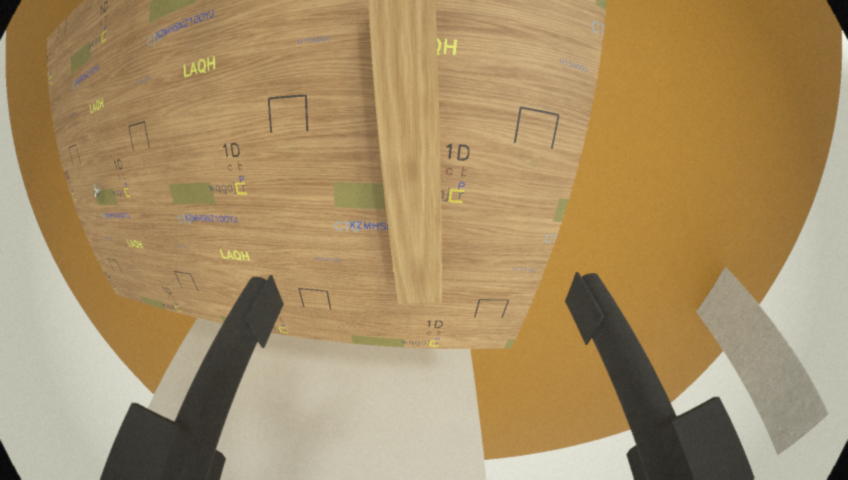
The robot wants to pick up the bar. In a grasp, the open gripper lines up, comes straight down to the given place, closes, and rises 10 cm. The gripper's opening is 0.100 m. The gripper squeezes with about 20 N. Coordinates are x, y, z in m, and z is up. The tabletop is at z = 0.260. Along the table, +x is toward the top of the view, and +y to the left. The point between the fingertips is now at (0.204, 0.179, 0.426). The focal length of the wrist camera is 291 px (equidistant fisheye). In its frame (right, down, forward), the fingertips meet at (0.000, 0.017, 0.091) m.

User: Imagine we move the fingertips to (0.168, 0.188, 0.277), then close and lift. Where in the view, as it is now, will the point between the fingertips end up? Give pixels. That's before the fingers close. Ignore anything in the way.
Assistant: (412, 197)

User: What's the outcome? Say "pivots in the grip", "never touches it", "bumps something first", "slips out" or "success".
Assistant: success
